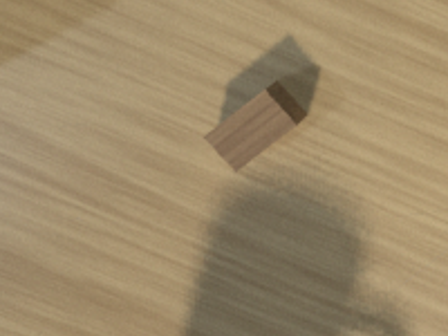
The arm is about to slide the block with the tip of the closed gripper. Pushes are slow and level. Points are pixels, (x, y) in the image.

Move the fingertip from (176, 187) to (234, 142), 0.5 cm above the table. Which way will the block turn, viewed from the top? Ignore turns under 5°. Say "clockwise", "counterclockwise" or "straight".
straight
